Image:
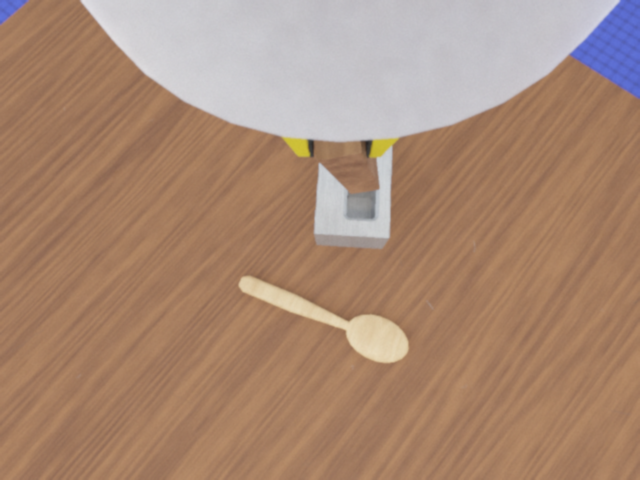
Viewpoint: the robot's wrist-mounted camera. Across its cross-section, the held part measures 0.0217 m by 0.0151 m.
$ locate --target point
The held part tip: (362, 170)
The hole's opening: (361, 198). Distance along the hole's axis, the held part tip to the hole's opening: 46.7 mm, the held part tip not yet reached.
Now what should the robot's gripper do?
Tilt the held part's rear end 10° right and 12° to the far side, pivoting on its tip. Twist it 8° clockwise, as seen from its rear end. Move the held part 2.5 mm right and 1.5 mm to the far side. Then guide it straight in.
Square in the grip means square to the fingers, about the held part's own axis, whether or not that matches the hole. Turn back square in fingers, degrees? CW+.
+7°
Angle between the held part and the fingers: 14°
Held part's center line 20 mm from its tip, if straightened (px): (365, 152)
